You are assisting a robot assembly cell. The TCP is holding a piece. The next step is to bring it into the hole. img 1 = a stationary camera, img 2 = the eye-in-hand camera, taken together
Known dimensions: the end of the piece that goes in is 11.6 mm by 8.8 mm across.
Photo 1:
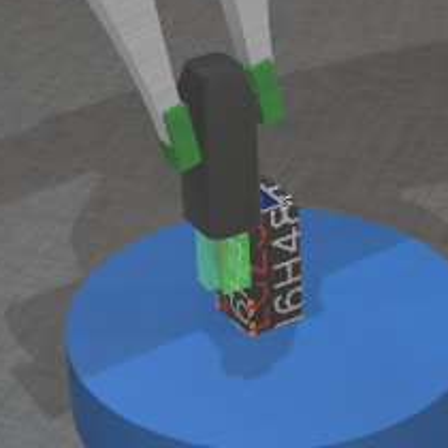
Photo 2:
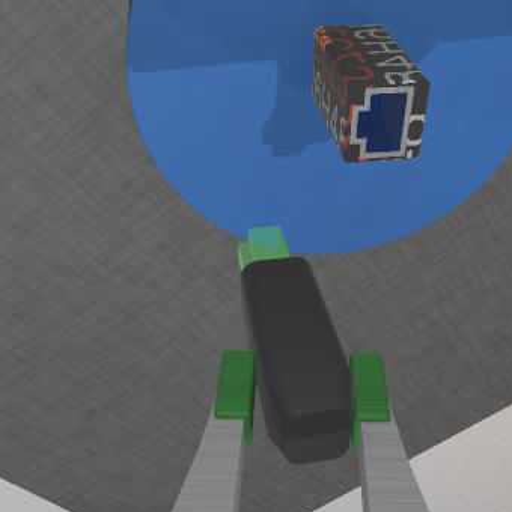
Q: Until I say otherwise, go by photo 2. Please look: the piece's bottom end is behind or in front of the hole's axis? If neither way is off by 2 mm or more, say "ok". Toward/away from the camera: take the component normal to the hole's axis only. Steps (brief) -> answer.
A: Photo 2: leading end at [263, 249], hole at [385, 123]
Photo 1: leading end at [225, 280], hole at [254, 197]
Let g be the gap along the axis, d the offset away from photo 2's camera, and s the offset to the right in photo 2
s ≈ -32.5 mm
In photo 2 it looks 7.4 mm out along the axis: 0.51 g + 0.84 d + 0.21 s = 7.4
In photo 1 it looks -18.1 mm out along the axis: 0.86 g - 0.32 d + 0.4 s = -18.1
Solving: g = 0.3 mm, d = 16.8 mm
So: Behind

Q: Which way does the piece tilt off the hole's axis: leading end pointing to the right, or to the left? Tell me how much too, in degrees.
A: Left, 2°

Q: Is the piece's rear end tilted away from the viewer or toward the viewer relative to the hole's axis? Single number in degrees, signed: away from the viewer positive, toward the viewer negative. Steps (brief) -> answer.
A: Leading end at [263, 249]
50 mm back along its center line: [314, 423]
If it were straight, that would be at [306, 432]
The difference has a component of 5.4 px toward the viewer
At about 4.08 px/mm, that's 5.4 / 4.08 = 1.3 mm
Its rear end leans asin(1.3 / 50) = 1° that way, so its leading end points away from the viewer
So: -1

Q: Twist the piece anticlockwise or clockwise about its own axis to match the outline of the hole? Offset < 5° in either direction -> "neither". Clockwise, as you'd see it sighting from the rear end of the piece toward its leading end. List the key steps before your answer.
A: Across its leading end, its midline runs from [243, 251] to [284, 247]
Matched to the hole, that would run from [243, 251] to [284, 247]
So it's rolled about 0°
So: neither
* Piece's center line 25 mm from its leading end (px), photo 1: [220, 180]
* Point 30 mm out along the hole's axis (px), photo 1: [249, 87]
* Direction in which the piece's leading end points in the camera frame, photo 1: [0.05, 0.94, 0.35]
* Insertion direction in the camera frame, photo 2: [-0.18, -0.64, 0.75]
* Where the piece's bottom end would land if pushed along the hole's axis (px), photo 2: [263, 248]
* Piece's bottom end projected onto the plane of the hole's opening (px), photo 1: [225, 281]

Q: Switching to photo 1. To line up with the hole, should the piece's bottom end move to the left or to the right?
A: Right

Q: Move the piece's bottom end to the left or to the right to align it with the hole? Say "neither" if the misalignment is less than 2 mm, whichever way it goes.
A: Right
